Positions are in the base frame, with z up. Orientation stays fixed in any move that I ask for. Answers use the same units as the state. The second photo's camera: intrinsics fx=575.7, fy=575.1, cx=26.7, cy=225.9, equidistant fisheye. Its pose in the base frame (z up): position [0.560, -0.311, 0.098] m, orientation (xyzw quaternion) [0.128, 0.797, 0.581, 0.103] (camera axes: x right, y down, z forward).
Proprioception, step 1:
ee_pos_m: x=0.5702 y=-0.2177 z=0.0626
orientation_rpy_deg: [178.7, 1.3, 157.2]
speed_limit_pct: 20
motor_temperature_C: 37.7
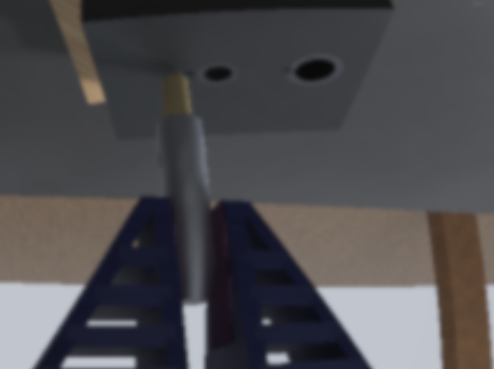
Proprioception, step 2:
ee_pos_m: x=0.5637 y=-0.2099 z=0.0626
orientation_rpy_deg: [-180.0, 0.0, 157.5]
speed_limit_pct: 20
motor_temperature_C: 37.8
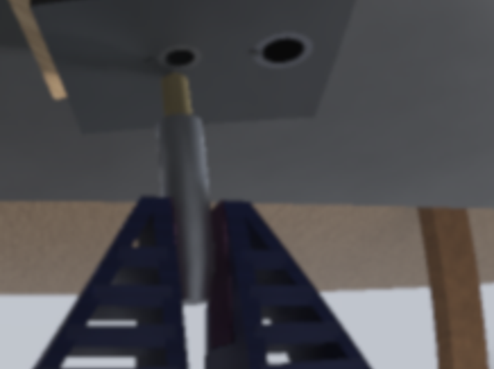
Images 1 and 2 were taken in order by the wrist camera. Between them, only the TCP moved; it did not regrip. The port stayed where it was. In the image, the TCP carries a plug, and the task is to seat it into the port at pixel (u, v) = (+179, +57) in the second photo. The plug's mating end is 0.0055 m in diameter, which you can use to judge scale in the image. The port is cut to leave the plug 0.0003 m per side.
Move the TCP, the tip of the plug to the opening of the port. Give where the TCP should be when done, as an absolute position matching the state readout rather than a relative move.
x=0.5618 y=-0.2148 z=0.0611

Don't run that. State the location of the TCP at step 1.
x=0.5702 y=-0.2177 z=0.0626
